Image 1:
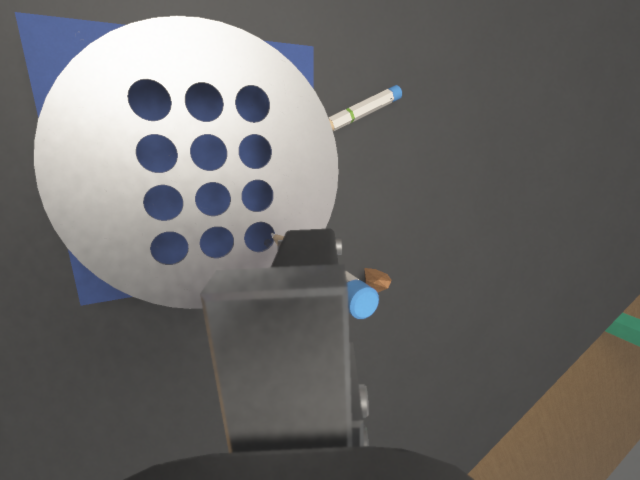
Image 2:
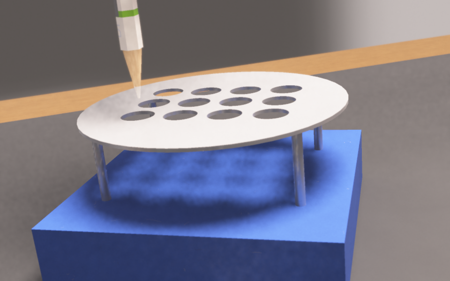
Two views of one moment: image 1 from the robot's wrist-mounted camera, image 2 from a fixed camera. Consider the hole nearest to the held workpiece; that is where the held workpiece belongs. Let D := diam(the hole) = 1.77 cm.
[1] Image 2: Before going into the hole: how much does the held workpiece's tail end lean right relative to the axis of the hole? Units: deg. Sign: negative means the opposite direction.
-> 0.0
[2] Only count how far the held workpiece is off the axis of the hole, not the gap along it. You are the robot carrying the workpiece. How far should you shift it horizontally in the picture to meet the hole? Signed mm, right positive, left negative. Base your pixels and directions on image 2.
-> -1.9 mm
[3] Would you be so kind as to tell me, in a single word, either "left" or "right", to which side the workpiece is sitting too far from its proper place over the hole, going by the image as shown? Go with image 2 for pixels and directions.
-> right
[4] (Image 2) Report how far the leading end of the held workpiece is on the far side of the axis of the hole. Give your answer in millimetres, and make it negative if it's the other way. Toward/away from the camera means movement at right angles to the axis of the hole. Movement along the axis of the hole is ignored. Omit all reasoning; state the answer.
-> -5.1
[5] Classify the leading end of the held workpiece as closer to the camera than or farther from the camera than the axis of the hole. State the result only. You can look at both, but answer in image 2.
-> closer
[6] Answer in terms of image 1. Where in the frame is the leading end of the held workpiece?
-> (272, 234)
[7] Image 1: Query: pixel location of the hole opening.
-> (260, 237)
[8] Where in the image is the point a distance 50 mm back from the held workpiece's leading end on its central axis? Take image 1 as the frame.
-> (311, 264)
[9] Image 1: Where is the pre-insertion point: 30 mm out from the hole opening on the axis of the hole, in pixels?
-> (277, 253)
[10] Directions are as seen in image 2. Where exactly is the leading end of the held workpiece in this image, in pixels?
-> (139, 98)
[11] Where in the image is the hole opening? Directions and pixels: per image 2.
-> (137, 115)
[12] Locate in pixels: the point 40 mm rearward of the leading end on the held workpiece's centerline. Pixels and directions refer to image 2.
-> (127, 17)
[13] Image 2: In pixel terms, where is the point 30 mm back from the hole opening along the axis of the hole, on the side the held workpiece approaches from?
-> (129, 57)
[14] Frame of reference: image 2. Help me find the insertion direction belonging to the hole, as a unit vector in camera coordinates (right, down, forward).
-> [0.09, 0.94, 0.33]
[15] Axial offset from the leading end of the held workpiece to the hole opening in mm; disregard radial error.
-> 10.3 mm
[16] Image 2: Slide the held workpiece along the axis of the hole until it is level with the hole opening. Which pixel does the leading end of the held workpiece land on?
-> (141, 117)
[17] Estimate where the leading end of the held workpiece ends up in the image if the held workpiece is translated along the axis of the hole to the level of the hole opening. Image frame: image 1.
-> (266, 229)
